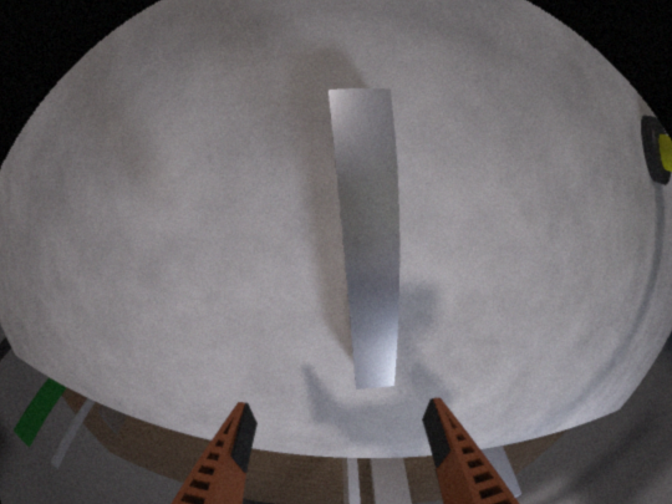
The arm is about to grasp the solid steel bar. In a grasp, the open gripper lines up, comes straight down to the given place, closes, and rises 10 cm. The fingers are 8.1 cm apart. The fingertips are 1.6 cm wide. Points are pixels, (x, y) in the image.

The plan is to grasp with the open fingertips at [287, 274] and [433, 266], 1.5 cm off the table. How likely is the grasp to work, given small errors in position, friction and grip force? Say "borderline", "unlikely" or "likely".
likely
